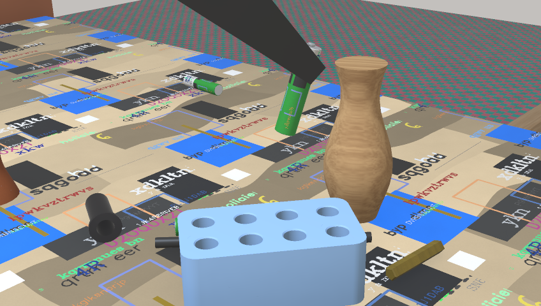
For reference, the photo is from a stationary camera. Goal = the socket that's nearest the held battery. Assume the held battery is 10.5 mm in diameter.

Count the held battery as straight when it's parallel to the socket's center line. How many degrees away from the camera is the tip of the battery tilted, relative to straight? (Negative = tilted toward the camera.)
-4°

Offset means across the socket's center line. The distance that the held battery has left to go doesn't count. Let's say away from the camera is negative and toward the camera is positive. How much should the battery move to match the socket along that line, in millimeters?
+4.7 mm

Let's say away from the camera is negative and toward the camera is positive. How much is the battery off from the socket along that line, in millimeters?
-4.7 mm

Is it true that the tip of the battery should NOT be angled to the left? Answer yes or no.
yes

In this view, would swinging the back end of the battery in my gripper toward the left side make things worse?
No

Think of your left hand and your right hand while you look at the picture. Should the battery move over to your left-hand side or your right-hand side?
It should move over to the right-hand side.

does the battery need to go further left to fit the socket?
no

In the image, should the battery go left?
No
